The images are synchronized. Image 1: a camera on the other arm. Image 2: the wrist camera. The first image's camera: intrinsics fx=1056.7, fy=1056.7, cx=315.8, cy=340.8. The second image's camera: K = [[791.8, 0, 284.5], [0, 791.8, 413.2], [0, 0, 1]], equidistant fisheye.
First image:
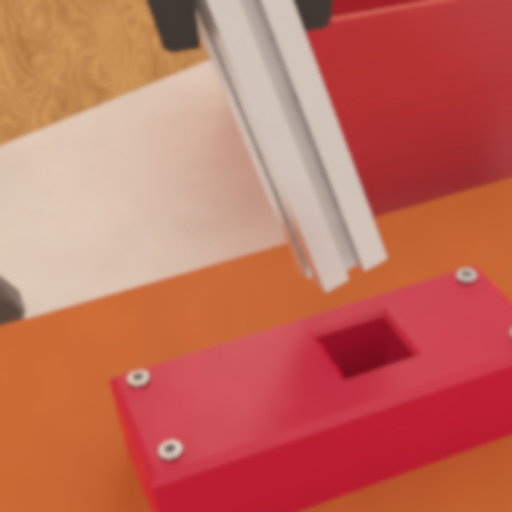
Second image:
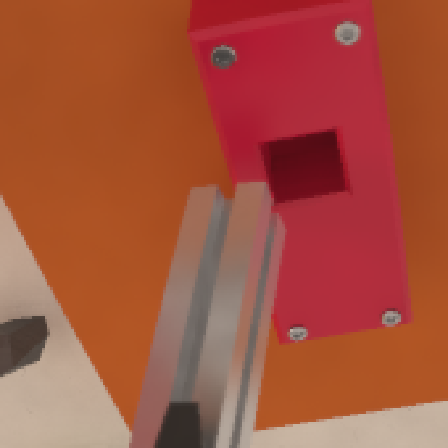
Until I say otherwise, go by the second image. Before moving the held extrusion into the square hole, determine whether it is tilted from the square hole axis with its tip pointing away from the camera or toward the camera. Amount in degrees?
Toward, 14°
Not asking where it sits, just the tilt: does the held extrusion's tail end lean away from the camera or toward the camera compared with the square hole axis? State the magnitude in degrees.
Away, 14°
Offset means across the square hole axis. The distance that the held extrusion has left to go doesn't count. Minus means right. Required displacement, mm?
-14 mm
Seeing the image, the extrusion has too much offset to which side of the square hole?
The left
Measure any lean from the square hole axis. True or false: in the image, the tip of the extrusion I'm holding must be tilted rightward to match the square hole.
False
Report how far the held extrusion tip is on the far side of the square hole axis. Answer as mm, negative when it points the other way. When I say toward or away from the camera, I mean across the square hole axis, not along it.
+1
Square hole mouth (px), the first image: [364, 342]
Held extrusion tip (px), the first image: [342, 264]
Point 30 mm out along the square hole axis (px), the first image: [357, 221]
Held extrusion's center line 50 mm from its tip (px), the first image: [255, 43]
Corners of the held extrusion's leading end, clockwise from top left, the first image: [298, 270], [357, 239], [387, 258], [325, 292]
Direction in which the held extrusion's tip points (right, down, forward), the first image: [0.34, 0.80, 0.49]
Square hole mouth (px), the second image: [304, 170]
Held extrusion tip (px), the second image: [239, 209]
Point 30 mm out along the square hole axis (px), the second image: [315, 264]
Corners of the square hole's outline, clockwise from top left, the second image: [258, 146], [336, 132], [347, 194], [274, 207]
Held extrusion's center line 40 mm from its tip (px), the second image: [202, 390]
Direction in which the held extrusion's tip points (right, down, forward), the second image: [0.13, -0.90, 0.41]
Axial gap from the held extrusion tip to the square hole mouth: 11 mm
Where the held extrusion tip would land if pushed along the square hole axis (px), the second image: [238, 177]
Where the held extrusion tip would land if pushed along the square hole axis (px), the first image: [345, 306]
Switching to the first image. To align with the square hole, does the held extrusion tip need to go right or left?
Right
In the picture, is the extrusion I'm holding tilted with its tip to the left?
No
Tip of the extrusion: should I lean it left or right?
Left.
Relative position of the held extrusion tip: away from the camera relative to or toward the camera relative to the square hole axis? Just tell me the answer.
Away
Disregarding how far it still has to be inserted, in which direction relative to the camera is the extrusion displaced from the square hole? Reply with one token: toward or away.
away
